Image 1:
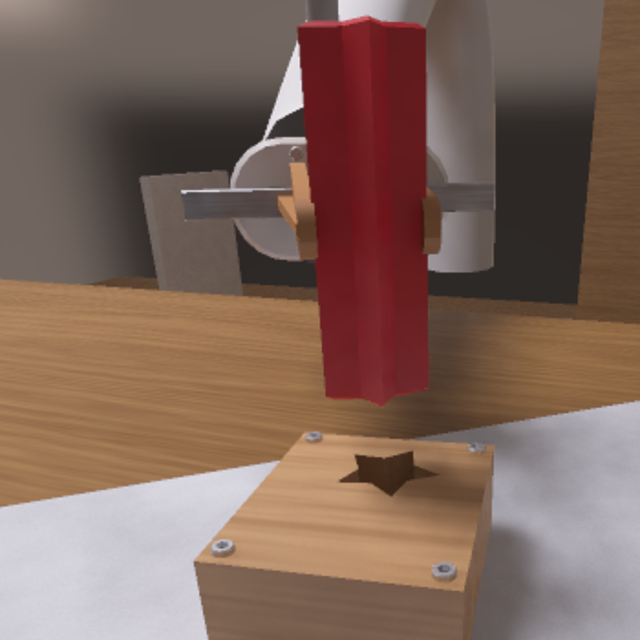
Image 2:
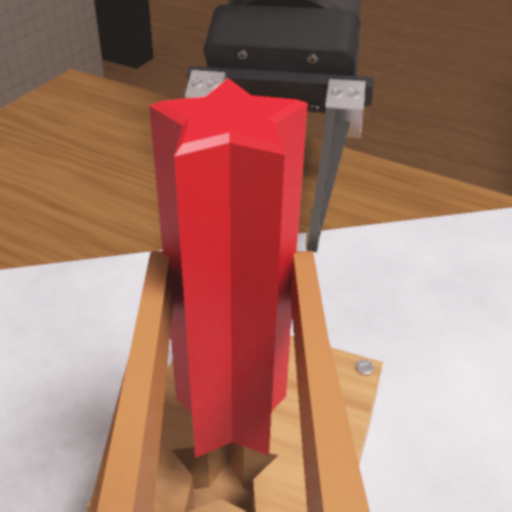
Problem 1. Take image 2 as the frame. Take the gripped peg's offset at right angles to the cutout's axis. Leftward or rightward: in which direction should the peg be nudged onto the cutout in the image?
Leftward
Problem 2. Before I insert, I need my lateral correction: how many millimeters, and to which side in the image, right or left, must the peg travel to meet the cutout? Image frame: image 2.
2 mm, left
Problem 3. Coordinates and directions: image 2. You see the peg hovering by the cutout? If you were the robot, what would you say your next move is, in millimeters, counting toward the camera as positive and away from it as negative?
-1 mm
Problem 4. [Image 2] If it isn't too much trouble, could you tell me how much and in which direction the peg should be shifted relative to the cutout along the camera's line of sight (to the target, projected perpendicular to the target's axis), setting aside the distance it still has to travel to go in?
1 mm away from the camera
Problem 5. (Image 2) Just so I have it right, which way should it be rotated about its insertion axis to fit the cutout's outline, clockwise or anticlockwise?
Clockwise
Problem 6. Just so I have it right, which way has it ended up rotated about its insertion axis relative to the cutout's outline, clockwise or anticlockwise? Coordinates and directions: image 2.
Anticlockwise
